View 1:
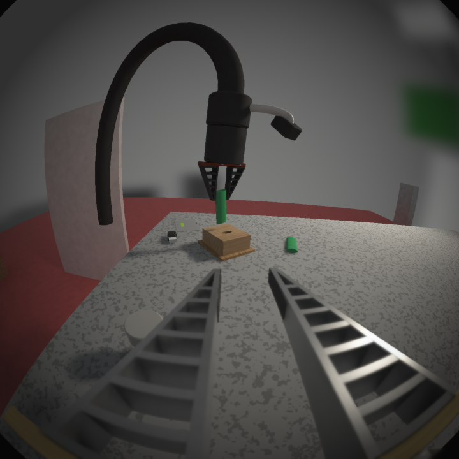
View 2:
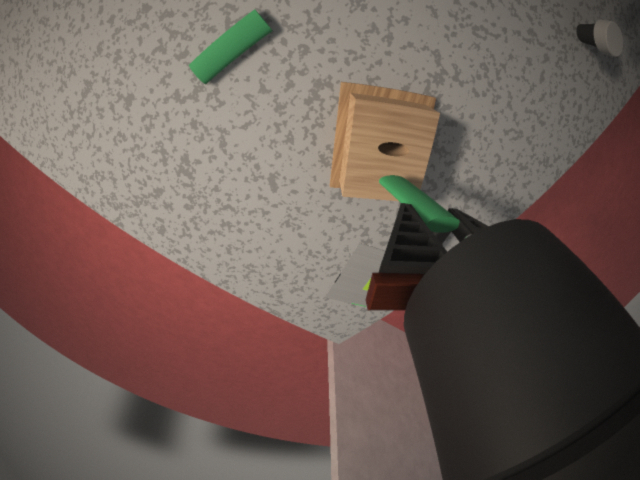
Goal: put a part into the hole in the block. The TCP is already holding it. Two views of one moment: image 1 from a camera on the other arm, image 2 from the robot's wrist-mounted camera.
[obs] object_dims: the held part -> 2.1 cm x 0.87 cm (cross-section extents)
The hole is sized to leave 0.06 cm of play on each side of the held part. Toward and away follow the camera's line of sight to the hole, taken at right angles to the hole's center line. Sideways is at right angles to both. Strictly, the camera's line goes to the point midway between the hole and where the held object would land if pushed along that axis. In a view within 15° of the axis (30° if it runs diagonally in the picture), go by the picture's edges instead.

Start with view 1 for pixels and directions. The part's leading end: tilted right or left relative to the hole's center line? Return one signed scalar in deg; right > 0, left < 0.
3
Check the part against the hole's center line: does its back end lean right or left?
left
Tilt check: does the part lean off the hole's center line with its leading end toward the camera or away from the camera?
away
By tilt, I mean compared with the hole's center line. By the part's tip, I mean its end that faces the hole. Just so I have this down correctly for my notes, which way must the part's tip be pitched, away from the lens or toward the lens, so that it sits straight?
Toward
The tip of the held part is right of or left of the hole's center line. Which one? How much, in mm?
10.0 mm left
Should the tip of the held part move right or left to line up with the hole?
right
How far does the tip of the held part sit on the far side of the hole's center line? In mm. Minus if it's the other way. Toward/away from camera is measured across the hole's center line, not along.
14.7
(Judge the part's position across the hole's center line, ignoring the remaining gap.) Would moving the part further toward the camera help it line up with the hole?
Yes
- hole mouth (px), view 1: [226, 232]
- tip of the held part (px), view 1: [221, 222]
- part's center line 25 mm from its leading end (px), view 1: [221, 210]
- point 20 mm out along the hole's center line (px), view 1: [227, 221]
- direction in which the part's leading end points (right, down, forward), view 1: [0.01, 0.86, 0.50]
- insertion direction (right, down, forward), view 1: [-0.05, 0.95, 0.32]
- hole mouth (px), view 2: [393, 149]
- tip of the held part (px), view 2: [393, 181]
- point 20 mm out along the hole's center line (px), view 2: [401, 160]
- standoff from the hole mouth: 13.5 mm
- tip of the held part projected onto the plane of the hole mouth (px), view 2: [388, 172]
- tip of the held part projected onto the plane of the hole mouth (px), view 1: [221, 229]
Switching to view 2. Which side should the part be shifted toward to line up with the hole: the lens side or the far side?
the lens side
